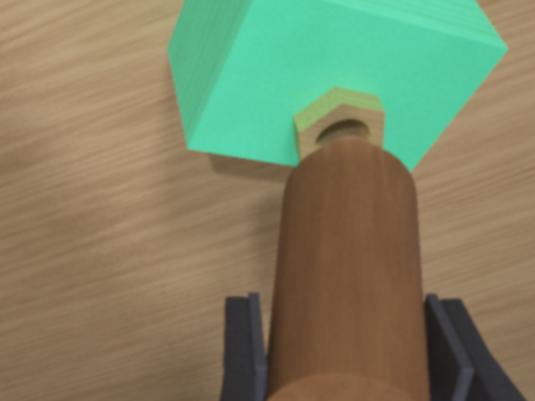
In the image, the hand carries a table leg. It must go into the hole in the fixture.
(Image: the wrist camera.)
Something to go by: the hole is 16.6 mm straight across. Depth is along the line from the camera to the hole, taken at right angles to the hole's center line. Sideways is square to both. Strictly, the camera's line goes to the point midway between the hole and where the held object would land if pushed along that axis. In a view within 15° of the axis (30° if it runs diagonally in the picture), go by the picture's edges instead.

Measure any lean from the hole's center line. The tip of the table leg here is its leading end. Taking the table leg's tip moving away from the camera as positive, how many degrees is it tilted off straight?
23°
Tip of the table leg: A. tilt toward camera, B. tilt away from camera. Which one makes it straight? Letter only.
A
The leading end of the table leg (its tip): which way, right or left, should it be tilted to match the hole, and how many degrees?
Left, 10°
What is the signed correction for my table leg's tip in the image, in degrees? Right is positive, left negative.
-10°
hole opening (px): [342, 140]
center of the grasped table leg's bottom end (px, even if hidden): [349, 159]
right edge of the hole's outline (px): [369, 129]
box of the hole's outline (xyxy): [314, 118, 369, 161]
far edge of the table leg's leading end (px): [355, 180]
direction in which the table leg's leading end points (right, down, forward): [0.18, -0.60, 0.78]
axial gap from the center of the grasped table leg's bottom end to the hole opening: 7.8 mm
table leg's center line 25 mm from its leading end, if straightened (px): [375, 225]
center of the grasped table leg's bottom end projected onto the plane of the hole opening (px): [342, 140]
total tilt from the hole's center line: 25 degrees
